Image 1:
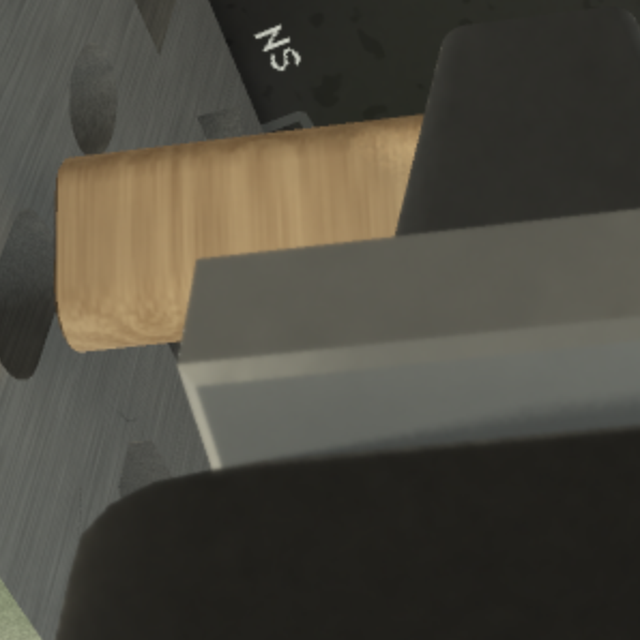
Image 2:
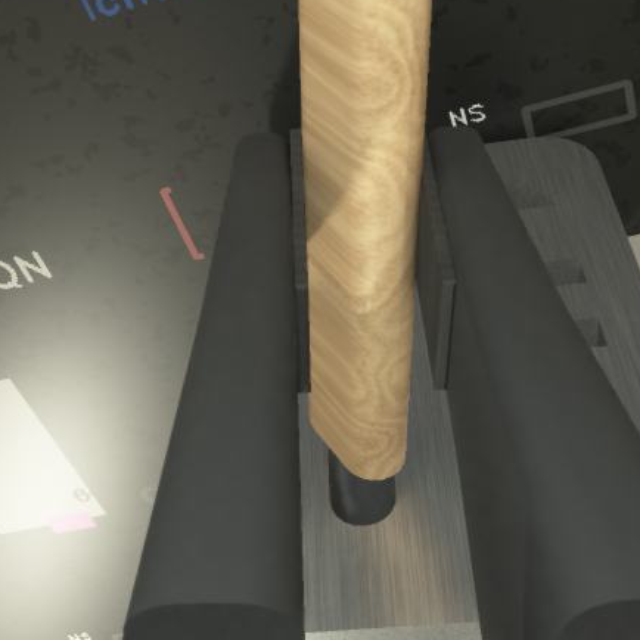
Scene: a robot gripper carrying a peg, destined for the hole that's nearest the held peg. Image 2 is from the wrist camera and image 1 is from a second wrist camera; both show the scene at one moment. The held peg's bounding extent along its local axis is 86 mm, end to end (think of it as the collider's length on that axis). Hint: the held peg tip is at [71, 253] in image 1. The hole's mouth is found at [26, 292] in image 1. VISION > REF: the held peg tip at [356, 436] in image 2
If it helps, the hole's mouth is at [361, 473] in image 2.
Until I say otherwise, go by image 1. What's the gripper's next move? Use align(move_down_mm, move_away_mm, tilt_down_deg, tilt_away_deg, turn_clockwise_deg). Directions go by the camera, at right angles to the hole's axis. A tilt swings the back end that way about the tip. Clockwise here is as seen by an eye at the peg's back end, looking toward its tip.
align(2.5, -3.3, -5, -5, 32)
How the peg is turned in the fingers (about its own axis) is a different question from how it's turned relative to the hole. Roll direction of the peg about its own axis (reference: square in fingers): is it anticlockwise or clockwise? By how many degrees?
anticlockwise, 31°
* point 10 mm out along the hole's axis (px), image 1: [129, 270]
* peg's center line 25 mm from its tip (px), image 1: [341, 223]
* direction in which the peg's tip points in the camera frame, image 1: [-0.99, 0.11, 0.13]
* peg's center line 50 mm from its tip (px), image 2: [360, 170]
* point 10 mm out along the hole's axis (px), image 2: [353, 431]
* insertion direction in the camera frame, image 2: [0.19, 0.76, 0.62]
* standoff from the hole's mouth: 3.5 mm
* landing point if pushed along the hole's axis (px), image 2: [358, 451]
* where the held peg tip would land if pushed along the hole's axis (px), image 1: [36, 261]
